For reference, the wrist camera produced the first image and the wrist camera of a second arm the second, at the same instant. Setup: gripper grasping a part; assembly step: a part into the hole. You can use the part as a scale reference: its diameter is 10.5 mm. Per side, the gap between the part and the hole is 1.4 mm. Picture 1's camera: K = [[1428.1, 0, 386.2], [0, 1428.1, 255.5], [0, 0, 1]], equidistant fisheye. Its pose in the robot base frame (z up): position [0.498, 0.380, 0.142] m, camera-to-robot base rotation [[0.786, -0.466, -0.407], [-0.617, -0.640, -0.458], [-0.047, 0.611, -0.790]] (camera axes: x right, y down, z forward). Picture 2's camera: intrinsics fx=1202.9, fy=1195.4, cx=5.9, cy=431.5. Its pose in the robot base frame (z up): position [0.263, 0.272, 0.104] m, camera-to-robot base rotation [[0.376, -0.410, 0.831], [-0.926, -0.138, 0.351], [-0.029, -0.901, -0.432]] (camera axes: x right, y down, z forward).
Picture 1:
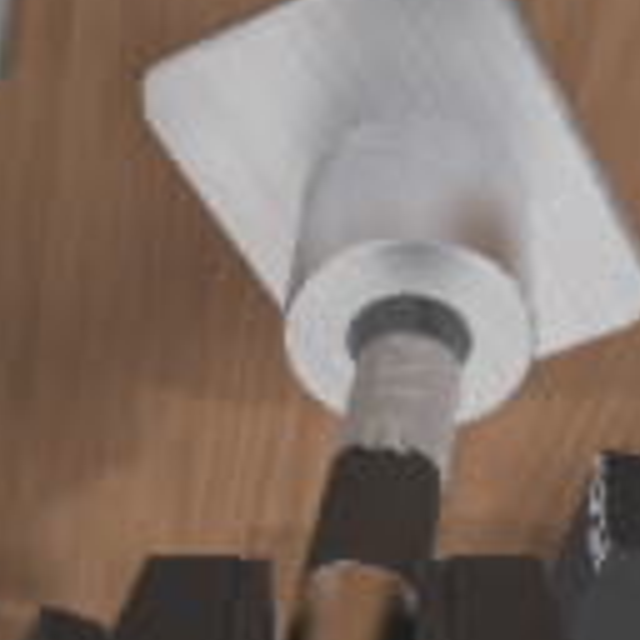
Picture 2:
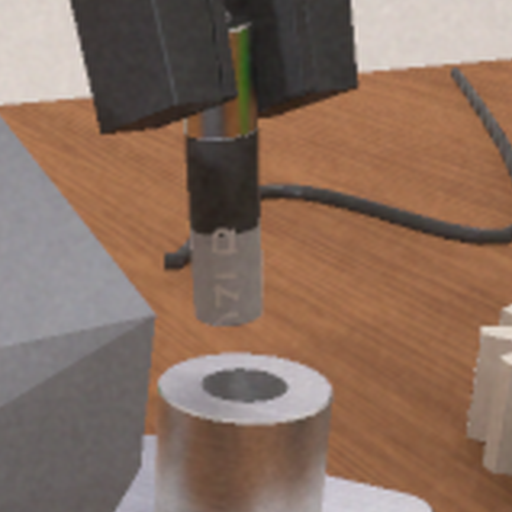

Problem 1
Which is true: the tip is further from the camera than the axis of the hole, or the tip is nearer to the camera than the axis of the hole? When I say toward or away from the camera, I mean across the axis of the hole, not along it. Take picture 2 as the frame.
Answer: Further
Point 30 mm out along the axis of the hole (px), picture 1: (397, 562)
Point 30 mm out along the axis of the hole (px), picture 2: (256, 195)

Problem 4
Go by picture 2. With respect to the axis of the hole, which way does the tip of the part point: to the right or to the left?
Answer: Right

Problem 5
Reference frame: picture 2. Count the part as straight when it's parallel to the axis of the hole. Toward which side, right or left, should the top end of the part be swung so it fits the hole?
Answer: right
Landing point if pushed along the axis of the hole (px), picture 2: (225, 373)
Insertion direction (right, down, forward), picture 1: [0.05, -0.61, 0.79]

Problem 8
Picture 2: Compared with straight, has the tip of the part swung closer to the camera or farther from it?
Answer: farther
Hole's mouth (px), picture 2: (244, 385)
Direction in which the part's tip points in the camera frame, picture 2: [0.13, 0.87, 0.48]
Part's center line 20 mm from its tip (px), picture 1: (376, 523)
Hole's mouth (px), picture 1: (409, 342)
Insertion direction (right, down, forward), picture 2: [0.03, 0.90, 0.43]
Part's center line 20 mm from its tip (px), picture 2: (223, 190)
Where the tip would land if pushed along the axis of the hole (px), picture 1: (413, 305)
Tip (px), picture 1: (410, 371)
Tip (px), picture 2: (228, 314)
